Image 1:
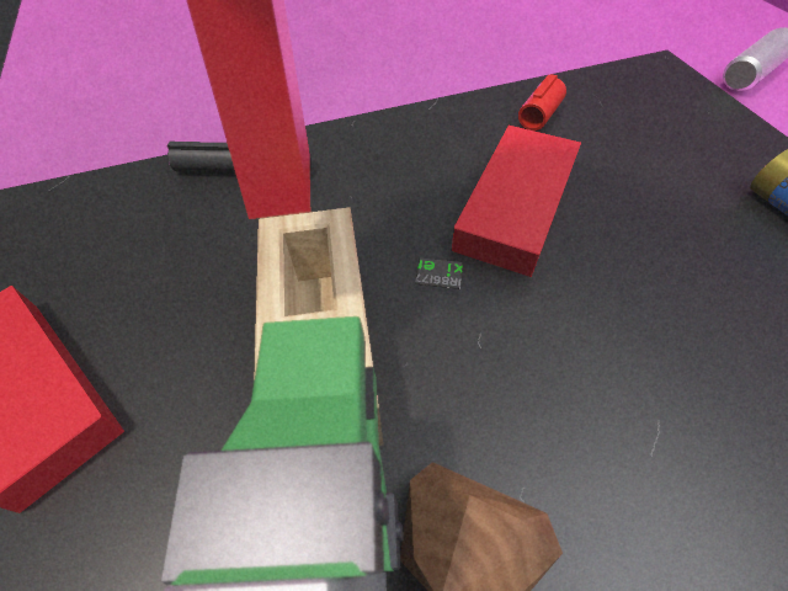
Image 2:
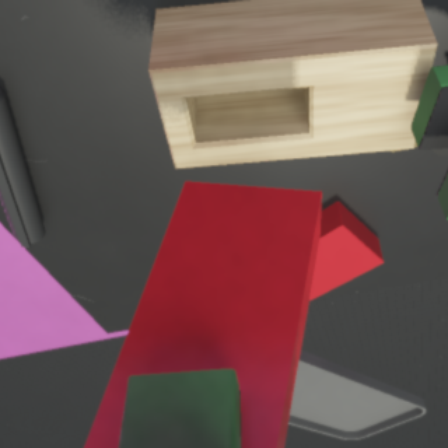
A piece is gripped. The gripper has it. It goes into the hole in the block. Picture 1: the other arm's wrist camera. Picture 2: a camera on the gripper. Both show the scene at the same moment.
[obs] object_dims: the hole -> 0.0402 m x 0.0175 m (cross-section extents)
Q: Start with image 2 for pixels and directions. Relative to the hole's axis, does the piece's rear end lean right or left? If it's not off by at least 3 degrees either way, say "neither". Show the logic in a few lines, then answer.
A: Leading end at (255, 206)
50 mm back along its center line: (216, 352)
If it were straight, that would be at (261, 355)
The difference has a component of 45.4 px left
At about 4.1 px/mm, that's 45.4 / 4.1 = 11.1 mm
Its rear end leans asin(11.1 / 50) = 13° that way, so its leading end points right
So: Left
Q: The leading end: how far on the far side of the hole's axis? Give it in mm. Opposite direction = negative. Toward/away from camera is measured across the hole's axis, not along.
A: 0.0
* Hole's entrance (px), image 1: (306, 266)
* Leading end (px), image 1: (282, 182)
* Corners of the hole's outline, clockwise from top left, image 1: (282, 230), (326, 225), (333, 307), (283, 314)
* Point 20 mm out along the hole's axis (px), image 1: (296, 229)
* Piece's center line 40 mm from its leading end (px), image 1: (250, 34)
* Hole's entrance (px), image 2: (249, 118)
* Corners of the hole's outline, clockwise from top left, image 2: (185, 100), (309, 89), (309, 135), (195, 145)
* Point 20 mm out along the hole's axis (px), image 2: (251, 159)
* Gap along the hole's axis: 40.9 mm
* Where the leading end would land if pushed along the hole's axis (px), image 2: (251, 118)
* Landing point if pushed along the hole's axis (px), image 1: (306, 267)
